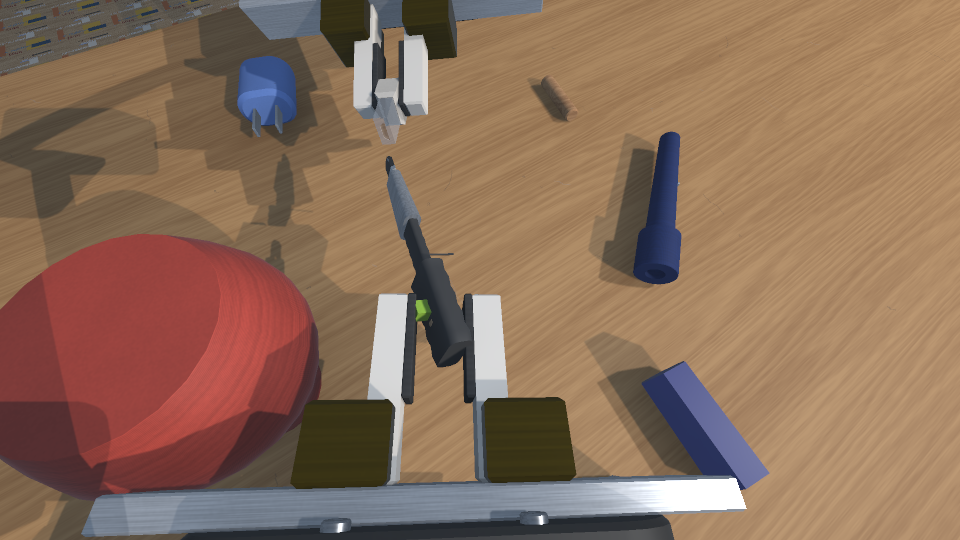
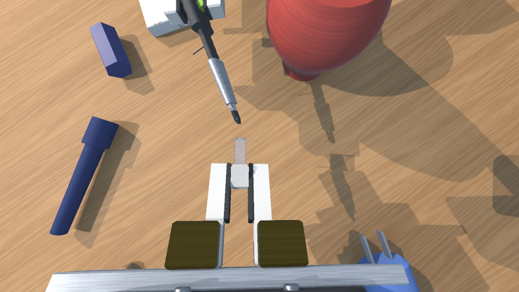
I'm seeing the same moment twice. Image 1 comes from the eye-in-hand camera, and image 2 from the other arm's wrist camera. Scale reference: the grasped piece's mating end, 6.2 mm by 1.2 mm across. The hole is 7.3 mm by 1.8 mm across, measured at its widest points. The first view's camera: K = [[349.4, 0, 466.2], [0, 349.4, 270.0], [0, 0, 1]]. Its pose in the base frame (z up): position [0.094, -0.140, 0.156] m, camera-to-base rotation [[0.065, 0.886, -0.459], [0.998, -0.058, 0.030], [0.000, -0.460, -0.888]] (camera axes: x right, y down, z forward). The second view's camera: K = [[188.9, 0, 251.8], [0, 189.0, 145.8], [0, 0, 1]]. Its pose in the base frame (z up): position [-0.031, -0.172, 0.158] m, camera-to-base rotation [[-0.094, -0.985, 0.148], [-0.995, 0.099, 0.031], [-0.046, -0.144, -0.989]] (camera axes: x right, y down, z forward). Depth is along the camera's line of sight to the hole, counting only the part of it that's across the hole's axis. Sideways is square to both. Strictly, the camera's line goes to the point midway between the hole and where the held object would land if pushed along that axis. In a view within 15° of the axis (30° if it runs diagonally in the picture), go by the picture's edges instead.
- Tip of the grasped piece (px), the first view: (386, 159)
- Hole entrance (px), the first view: (384, 131)
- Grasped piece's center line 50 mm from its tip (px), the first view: (422, 263)
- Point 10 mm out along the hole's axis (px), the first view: (379, 150)
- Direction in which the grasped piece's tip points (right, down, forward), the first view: [-0.33, -0.77, 0.54]
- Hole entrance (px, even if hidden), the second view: (240, 138)
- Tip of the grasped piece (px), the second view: (239, 123)
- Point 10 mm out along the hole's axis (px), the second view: (240, 119)
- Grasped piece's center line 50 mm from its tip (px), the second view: (206, 37)
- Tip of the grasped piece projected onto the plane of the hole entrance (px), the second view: (239, 139)
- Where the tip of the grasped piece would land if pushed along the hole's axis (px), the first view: (390, 144)
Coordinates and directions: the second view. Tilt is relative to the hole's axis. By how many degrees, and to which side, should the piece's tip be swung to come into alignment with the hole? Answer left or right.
22 degrees, left
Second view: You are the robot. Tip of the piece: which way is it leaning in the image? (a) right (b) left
a
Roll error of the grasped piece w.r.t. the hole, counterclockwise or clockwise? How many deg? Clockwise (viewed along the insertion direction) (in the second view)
Clockwise, 28°
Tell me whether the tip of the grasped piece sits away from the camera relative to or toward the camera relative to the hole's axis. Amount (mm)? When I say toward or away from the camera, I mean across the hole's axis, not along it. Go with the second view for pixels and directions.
Away, 6 mm
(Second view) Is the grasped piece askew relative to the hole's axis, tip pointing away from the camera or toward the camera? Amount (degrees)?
Away, 1°
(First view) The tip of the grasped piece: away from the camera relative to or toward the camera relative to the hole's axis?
Away
